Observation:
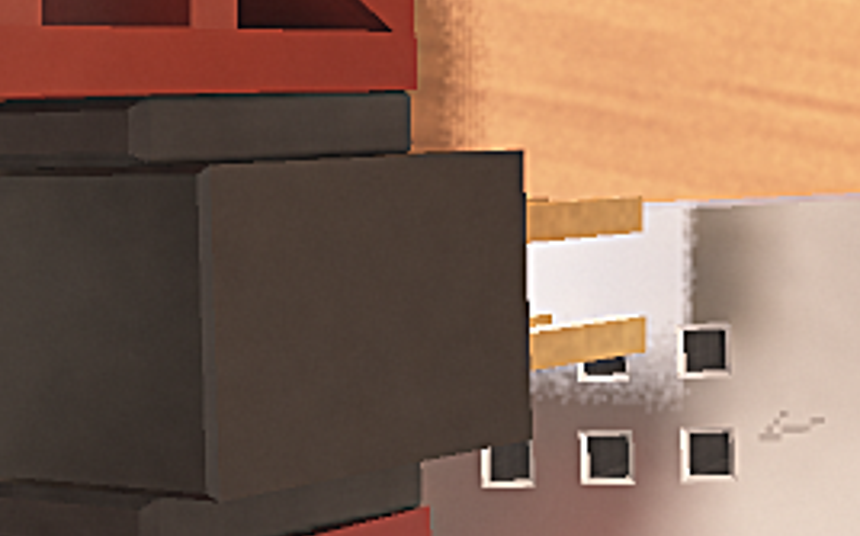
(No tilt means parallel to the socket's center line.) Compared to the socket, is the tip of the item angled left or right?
Right.
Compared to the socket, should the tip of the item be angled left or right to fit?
Left.
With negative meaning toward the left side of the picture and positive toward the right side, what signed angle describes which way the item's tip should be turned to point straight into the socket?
-24.6°
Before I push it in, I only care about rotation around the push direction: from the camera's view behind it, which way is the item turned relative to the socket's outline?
Clockwise
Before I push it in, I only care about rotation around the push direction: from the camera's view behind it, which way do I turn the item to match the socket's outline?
Counterclockwise
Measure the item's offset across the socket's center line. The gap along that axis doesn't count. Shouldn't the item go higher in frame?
No
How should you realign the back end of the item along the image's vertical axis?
Tilt it up
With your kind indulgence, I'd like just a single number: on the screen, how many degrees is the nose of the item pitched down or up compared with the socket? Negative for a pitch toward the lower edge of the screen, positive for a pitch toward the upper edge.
+3.5°
